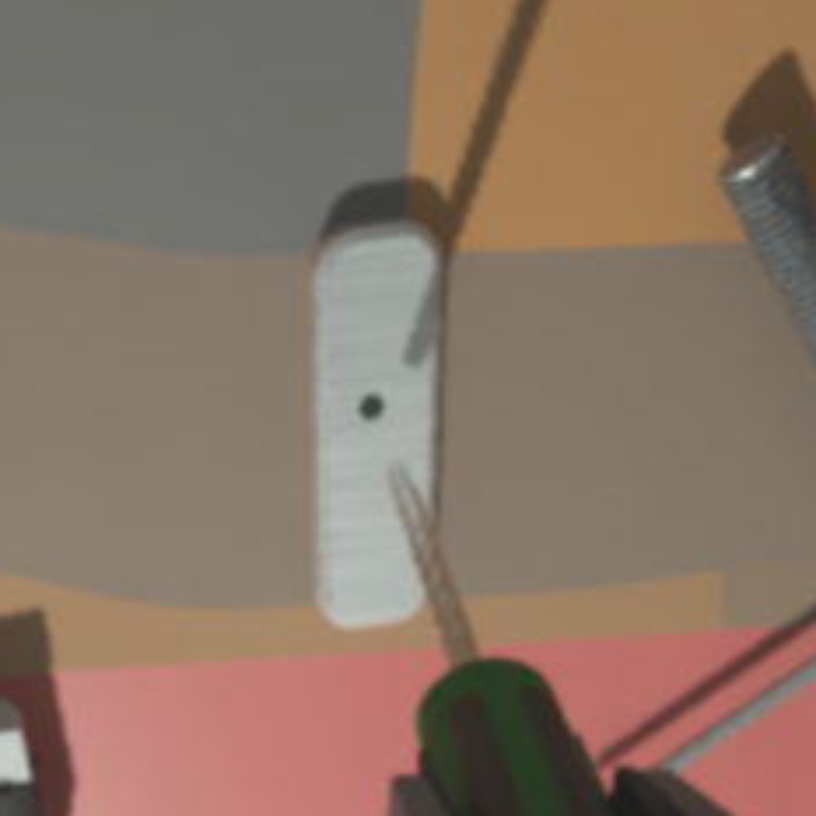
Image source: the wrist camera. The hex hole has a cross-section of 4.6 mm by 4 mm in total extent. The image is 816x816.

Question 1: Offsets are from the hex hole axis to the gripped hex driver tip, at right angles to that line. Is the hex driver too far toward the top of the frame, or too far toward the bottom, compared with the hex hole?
Too far toward the bottom
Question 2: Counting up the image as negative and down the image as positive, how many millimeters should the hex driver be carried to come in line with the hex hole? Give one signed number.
-6.2 mm
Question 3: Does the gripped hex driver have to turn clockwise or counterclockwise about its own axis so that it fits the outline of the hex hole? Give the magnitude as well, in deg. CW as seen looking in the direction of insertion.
Hard to tell from this view: somewhere between 17.0 degrees clockwise and 17.0 degrees counterclockwise. I'd look again from closer, or from another side.
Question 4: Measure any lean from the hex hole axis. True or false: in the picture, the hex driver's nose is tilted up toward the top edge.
True
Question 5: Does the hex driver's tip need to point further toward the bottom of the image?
Yes
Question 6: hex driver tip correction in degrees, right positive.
-7.2
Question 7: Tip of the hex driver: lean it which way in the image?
Left
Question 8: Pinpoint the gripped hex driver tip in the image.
(396, 470)
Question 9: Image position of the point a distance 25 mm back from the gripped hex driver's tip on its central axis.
(420, 536)
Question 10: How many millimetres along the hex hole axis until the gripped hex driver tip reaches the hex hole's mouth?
14.1 mm
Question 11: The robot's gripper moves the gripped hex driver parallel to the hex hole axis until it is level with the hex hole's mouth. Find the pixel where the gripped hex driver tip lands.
(373, 445)
